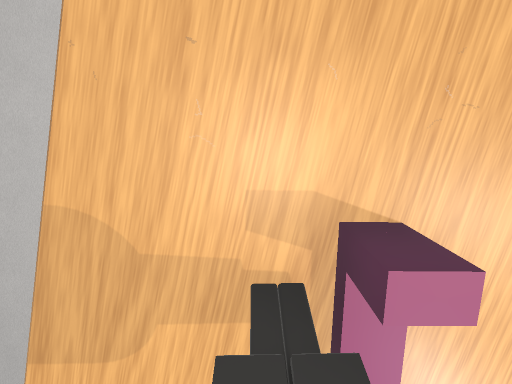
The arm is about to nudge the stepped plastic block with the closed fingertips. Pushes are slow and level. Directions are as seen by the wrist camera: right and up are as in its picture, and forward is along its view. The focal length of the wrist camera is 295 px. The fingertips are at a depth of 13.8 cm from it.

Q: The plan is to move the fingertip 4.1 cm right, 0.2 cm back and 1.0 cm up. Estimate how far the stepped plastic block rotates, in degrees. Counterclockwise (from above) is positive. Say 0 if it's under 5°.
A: 0

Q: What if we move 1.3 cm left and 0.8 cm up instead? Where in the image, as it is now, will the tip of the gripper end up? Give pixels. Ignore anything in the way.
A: [248, 285]

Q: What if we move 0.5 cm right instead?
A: [287, 302]
